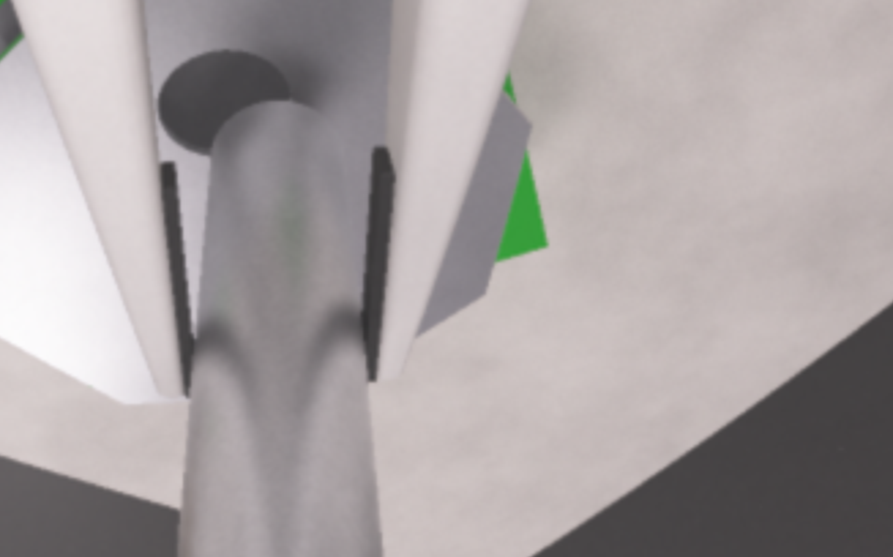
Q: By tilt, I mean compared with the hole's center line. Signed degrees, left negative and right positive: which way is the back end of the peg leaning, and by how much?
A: -5°

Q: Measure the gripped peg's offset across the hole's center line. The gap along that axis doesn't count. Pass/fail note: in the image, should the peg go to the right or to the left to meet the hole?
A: To the left

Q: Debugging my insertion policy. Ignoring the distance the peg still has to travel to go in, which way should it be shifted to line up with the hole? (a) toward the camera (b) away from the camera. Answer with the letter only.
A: a

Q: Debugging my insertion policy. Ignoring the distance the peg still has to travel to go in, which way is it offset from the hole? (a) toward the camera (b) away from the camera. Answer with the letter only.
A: b

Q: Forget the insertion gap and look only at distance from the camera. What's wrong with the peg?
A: Too far from the camera.

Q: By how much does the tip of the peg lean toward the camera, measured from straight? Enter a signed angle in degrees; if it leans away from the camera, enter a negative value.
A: -9°

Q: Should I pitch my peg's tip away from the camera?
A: No.

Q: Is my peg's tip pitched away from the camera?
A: Yes.
